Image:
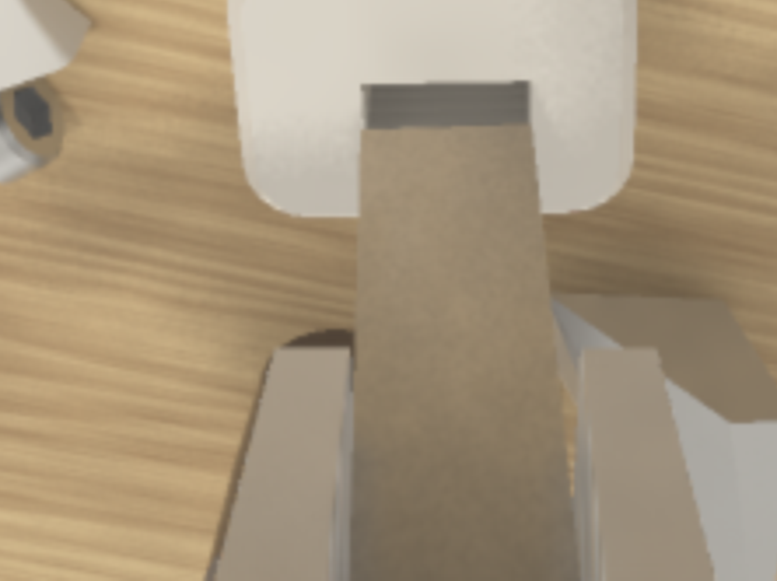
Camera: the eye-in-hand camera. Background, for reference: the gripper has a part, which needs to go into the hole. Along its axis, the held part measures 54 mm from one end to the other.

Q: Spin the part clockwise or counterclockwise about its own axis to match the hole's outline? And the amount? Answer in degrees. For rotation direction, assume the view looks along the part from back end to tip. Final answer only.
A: 1 degree counterclockwise

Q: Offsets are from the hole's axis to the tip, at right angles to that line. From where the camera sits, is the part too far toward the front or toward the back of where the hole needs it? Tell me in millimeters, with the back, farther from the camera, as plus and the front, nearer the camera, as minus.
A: -2 mm

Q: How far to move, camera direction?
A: 2 mm away from the camera.

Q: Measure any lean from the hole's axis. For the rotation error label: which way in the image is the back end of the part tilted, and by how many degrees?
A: Right, 3°

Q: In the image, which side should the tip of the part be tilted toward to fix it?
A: Right

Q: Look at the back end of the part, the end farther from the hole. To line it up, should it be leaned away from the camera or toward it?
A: Toward it

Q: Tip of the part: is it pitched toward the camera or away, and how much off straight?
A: Toward, 16°

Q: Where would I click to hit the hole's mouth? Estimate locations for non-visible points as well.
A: (446, 112)

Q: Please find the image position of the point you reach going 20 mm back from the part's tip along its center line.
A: (454, 338)

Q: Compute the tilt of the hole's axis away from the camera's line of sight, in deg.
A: 37

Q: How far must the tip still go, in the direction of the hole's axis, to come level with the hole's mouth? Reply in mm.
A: 7 mm

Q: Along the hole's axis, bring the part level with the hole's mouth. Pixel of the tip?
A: (447, 98)

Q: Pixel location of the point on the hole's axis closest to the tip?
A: (445, 154)
